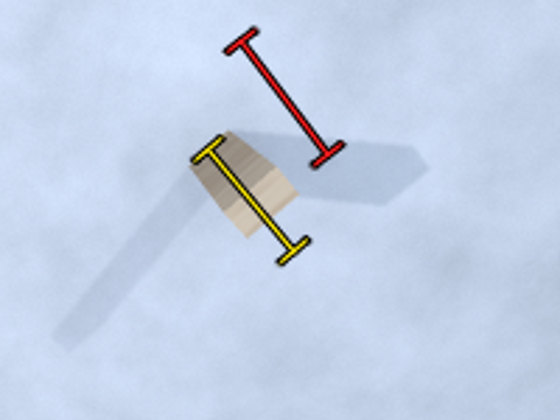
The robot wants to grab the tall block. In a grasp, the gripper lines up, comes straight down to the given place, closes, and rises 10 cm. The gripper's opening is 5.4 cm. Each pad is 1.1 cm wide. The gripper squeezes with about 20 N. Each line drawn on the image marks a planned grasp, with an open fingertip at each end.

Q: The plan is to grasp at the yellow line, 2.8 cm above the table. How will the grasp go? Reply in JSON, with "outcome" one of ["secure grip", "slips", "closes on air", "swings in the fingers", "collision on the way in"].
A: {"outcome": "secure grip"}
